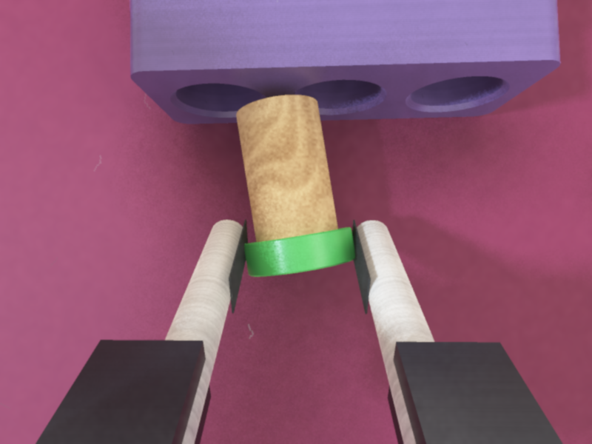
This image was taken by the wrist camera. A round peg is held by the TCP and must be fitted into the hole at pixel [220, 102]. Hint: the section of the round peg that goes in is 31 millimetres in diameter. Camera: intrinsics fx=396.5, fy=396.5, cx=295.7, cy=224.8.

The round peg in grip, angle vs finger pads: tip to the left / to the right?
Left

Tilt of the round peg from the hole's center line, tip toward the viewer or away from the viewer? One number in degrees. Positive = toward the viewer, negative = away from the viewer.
1

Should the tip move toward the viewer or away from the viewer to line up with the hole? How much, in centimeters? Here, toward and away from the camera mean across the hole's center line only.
Away, 0.51 cm
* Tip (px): [277, 110]
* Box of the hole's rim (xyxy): [176, 85, 263, 116]
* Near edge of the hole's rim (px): [216, 85]
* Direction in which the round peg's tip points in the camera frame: [-0.16, -0.99, 0.02]
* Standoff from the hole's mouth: 0.45 cm
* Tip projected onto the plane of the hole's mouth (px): [276, 98]
